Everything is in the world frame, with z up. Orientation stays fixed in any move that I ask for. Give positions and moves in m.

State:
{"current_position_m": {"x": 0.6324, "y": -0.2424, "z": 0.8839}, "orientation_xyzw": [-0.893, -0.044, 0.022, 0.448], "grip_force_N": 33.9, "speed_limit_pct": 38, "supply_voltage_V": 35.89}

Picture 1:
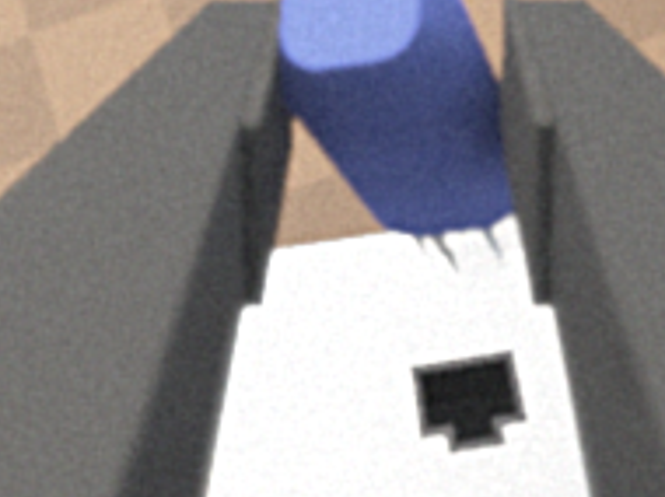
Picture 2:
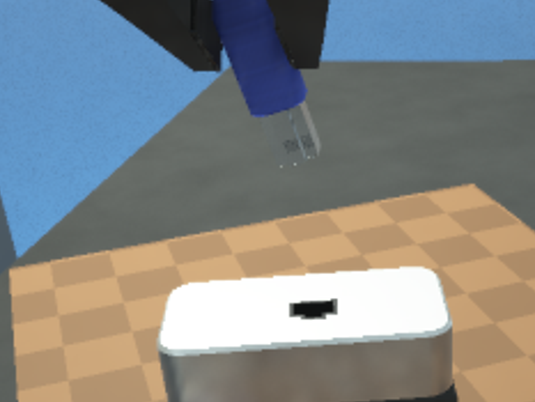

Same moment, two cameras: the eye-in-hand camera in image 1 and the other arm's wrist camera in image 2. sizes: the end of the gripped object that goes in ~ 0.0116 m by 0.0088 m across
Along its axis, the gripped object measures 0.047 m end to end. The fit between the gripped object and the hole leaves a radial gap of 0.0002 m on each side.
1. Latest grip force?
33.9 N
